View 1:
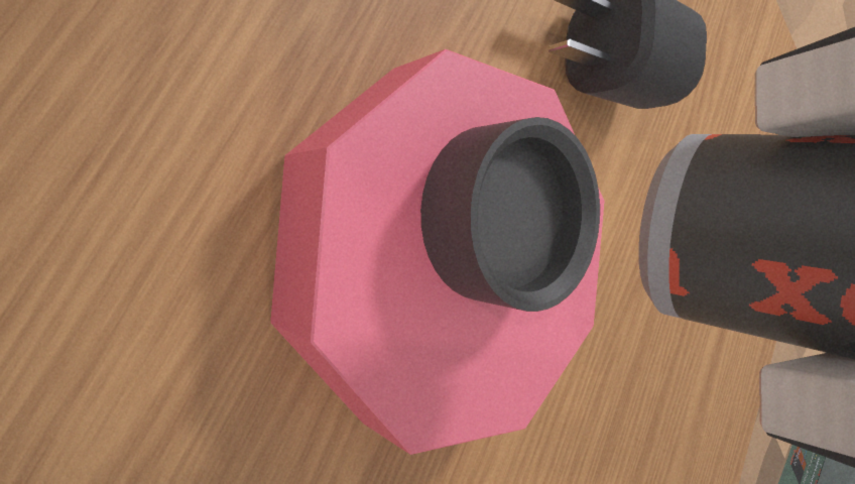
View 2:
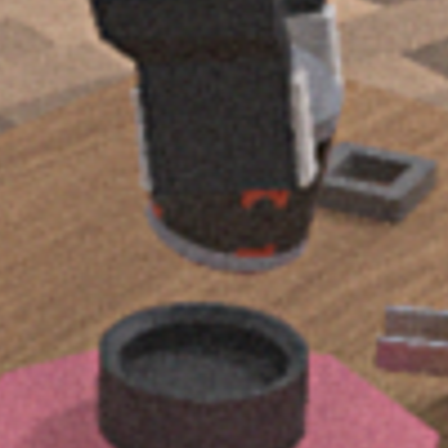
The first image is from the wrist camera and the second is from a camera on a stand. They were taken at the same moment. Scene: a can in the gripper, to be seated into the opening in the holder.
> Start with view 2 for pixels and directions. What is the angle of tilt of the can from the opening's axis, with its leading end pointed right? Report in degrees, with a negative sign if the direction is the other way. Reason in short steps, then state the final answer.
Leading end at (224,233)
10 mm back along its center line: (236,183)
If it were straight, that would be at (226,179)
The difference has a component of 10.0 px right
At about 6.11 px/mm, that's 10.0 / 6.11 = 1.6 mm
Its back end leans asin(1.6 / 10) = 9° that way, so its leading end points left
Answer: -9

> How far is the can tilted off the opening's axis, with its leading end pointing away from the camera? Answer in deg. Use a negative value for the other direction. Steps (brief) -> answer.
If it were straight, the can would be seen about 64° from end-on
It's seen about 58° from end-on
Its back end leans 64 - 58 = 6° towards the camera, so its leading end points away from the camera
Answer: 6

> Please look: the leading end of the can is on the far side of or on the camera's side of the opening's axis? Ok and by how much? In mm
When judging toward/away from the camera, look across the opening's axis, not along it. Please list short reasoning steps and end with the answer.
View 2: leading end at (224,233), opening at (203,349)
View 1: leading end at (668,224), opening at (542,215)
Let g be the gap along the axis, d the offset away from view 2's camera, and s the offset to the right in view 2
s ≈ 2.9 mm
In view 2 it looks 19.0 mm out along the axis: 0.88 g + 0.47 d = 19.0
In view 1 it looks 0.9 mm across the axis (down is positive): -0.99 d - 0.13 s = 0.9
Solving: g = 22.3 mm, d = -1.3 mm
Answer: Camera's side, 1.3 mm

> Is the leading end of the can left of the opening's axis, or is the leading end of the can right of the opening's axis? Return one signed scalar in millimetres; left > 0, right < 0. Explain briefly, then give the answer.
Leading end at (224,233), opening at (203,349)
Gap along the axis ≈ 22.2 mm
Pushed straight in, it lands at (221,353)
Its miss has a component of 17.3 px right
Scale that way ≈ 5.97 px/mm
Offset = 17.3 / 5.97 = 2.9 mm
Answer: -2.9
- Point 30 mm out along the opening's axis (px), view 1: (712,219)
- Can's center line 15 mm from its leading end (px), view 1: (785,238)
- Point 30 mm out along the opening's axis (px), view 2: (208,187)
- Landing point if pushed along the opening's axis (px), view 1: (553,220)

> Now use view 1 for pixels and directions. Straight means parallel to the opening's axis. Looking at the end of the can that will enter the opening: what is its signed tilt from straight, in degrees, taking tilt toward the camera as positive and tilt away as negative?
10°
